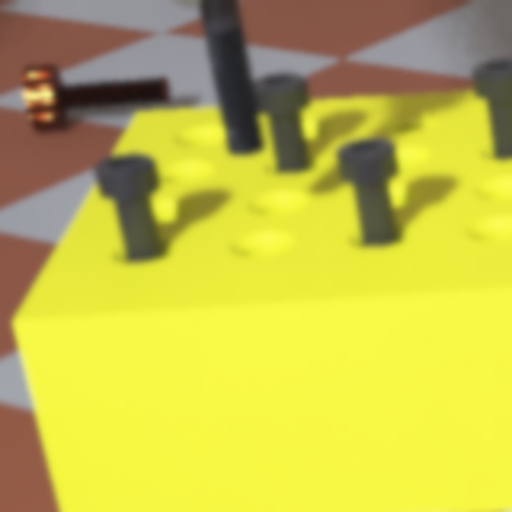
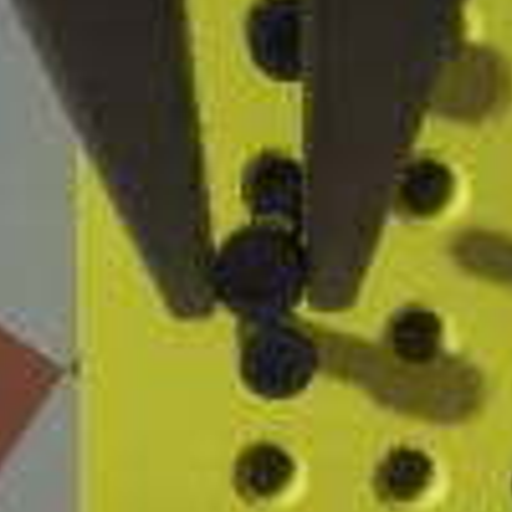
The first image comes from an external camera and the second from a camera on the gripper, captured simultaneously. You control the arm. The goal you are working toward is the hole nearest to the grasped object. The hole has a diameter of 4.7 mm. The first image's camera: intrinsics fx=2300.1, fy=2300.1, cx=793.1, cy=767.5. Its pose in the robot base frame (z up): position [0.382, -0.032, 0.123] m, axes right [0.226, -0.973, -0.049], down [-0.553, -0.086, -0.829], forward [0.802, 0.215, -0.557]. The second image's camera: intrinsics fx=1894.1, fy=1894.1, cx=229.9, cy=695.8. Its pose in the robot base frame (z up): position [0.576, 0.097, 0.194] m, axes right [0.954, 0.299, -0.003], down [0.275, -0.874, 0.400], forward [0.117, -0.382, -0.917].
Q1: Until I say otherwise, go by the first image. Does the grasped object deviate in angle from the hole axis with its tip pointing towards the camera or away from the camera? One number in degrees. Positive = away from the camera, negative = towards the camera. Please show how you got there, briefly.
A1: Tip at (246, 149)
10 mm back along its center line: (227, 51)
If it were straight, that would be at (227, 48)
The difference has a component of 2.4 px towards the camera
At about 2.92 px/mm, that's 2.4 / 2.92 = 0.8 mm
Its rear end leans asin(0.8 / 10) = 5° that way, so its tip points away from the camera
Answer: 5
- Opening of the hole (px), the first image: (261, 244)
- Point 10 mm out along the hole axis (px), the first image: (243, 147)
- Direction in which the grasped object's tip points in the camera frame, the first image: [0.03, 0.78, 0.62]
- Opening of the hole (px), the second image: (280, 186)
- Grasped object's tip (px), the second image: (281, 210)
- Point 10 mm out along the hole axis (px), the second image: (283, 207)
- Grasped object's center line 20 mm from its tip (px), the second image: (263, 263)
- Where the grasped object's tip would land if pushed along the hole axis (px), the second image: (279, 190)
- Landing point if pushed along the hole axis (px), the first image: (264, 244)
